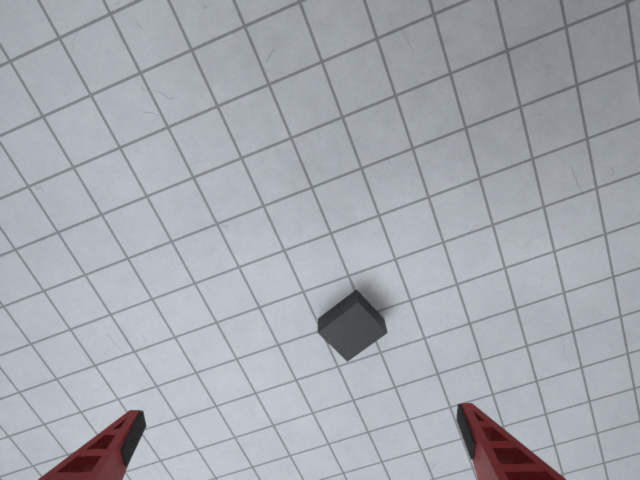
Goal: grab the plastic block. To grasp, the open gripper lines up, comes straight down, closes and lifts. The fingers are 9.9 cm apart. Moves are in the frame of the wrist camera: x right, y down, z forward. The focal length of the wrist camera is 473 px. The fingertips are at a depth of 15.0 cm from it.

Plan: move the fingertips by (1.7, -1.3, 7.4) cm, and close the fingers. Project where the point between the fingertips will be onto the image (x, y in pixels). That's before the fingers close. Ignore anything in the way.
(343, 328)

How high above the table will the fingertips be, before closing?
1.0 cm

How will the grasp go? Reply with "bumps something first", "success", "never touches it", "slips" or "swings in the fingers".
success
